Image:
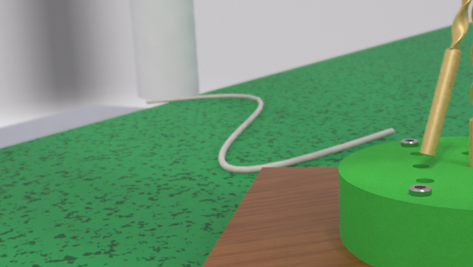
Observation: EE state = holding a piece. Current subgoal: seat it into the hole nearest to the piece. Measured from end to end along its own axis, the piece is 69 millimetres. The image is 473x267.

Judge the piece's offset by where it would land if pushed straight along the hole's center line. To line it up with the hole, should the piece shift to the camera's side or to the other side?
the other side
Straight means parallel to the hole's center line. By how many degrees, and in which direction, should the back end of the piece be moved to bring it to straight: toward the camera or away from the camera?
13°, toward the camera
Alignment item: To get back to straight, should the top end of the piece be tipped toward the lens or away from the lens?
The top end should be tipped 13° toward the lens.
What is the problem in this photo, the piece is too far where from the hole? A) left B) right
B
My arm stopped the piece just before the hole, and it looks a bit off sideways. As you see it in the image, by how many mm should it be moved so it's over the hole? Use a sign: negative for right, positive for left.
+2 mm
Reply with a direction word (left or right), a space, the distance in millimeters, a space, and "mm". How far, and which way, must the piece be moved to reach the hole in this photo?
left 2 mm
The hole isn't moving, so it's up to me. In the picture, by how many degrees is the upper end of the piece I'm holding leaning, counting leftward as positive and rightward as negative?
-14°
